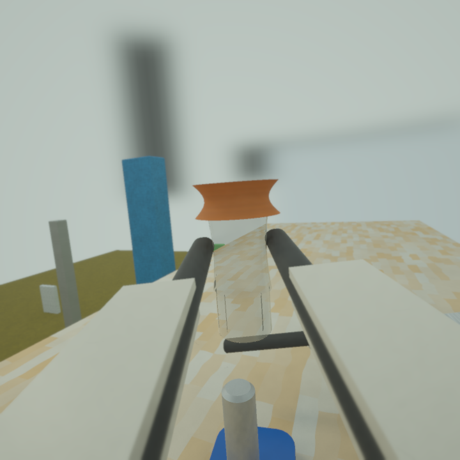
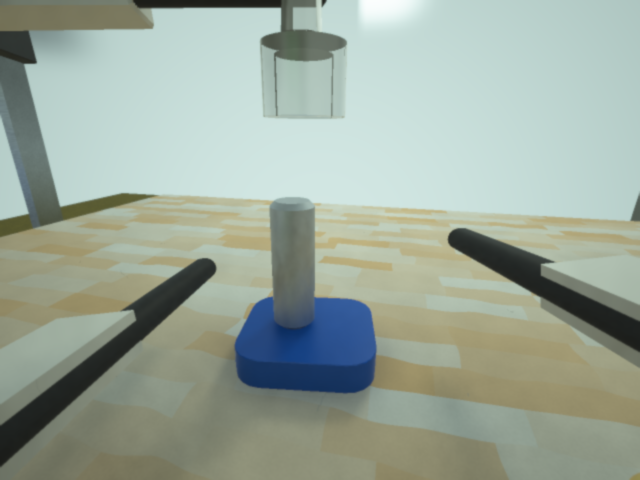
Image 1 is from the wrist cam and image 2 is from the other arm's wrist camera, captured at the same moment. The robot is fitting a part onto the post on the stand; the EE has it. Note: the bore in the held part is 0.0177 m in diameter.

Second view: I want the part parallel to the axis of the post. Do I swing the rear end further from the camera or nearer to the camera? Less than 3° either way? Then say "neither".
neither
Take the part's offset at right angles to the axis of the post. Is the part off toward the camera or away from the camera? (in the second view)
toward the camera
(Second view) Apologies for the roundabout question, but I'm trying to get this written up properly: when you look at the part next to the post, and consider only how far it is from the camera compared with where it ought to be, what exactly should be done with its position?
Move it farther from the camera
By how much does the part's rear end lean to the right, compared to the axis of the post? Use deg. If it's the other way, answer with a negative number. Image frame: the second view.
0
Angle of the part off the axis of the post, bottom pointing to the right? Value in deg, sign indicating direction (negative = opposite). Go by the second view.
0
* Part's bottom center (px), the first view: (245,329)
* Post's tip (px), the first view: (237,386)
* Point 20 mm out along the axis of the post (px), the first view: (235,348)
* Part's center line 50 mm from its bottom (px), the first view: (238,226)
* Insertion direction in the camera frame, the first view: [0.07, 0.99, 0.14]
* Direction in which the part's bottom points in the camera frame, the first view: [0.07, 0.99, 0.14]
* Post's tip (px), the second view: (292,200)
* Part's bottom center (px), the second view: (304,117)
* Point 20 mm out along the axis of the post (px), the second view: (291,141)
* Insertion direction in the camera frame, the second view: [-0.01, 0.95, 0.32]
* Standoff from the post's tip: 27.5 mm
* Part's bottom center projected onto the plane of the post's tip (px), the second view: (304,203)
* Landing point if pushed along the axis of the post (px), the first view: (248,380)
